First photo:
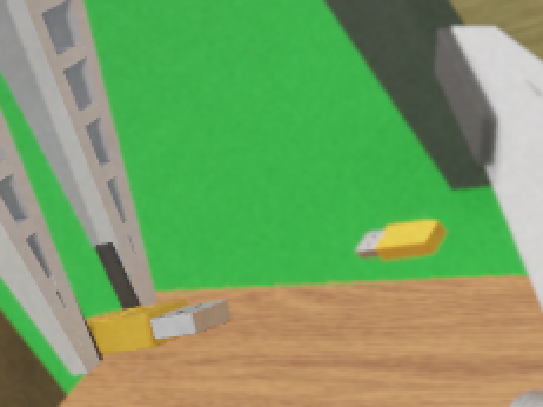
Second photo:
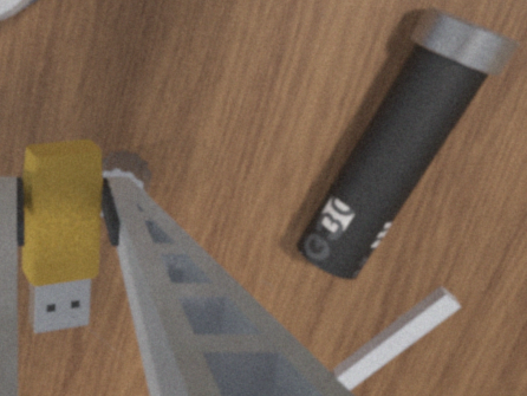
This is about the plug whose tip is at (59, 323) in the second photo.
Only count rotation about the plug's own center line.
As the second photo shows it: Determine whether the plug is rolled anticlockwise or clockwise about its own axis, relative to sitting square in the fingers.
anticlockwise
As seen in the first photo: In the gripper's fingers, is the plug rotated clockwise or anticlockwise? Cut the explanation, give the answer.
clockwise
